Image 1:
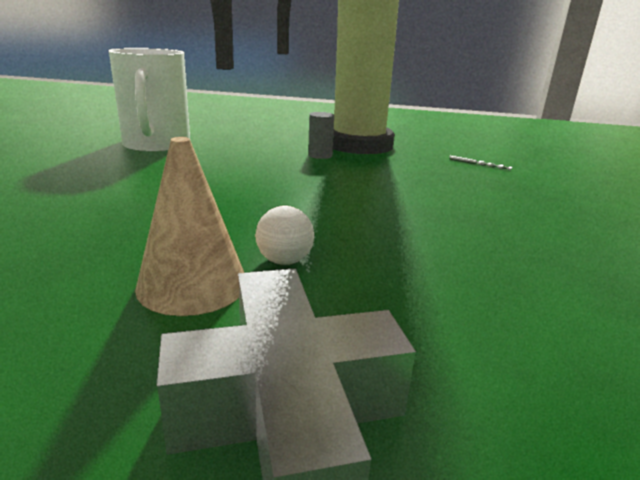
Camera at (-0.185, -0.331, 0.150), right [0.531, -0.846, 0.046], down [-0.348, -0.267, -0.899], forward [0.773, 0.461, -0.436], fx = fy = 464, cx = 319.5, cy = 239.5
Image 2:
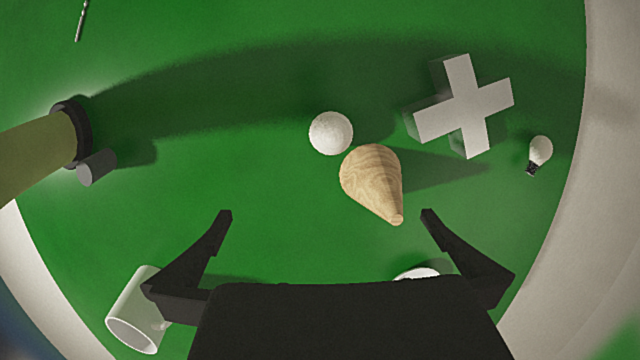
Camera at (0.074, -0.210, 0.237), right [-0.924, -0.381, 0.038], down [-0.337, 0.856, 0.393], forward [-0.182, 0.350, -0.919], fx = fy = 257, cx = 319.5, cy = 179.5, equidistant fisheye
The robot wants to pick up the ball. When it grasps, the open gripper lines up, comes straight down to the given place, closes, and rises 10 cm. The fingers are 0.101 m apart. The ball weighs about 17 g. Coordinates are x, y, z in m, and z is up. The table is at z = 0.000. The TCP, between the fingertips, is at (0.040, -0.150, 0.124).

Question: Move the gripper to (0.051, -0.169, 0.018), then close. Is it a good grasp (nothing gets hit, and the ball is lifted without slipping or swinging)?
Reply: Yes
